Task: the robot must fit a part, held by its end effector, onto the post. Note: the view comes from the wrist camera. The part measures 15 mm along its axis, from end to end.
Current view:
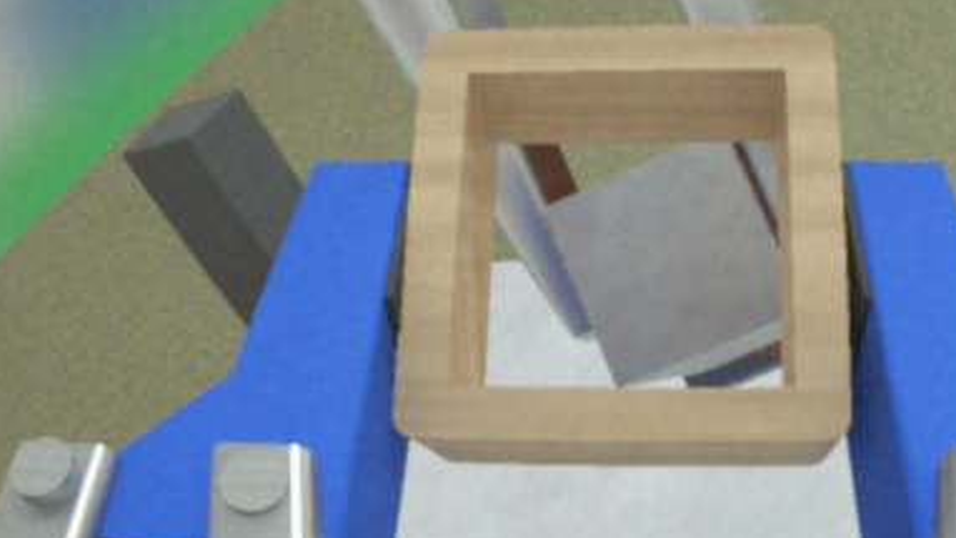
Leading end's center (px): [634, 276]
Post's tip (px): [668, 258]
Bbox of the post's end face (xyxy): [543, 127, 800, 389]
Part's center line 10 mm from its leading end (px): [626, 240]
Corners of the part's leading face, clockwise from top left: [459, 106], [817, 102], [829, 466], [436, 462]
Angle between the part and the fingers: 64 degrees
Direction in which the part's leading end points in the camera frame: [0.07, 0.32, 0.94]
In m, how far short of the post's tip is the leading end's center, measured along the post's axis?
Can't tell exactly from nearly end-on: probably 0.0280 to 0.0420 m. A look from the side would settle it.
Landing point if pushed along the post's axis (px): [695, 290]
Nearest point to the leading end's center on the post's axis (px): [599, 235]
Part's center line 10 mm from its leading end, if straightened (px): [606, 270]
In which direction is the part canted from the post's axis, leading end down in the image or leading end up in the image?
Down
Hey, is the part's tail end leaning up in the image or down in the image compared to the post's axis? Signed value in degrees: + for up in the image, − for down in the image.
+14
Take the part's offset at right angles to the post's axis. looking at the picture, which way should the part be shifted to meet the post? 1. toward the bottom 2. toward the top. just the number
2
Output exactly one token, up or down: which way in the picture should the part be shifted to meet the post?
up
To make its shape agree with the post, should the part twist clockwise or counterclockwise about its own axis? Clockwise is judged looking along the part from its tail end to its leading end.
Counterclockwise
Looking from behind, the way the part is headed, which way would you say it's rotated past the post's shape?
Clockwise.
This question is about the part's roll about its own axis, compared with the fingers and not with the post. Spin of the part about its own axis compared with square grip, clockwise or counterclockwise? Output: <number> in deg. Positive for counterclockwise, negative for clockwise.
-1
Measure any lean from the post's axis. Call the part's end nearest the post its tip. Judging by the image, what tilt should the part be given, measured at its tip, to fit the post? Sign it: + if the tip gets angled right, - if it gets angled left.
9°
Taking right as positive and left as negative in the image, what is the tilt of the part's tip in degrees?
-9°
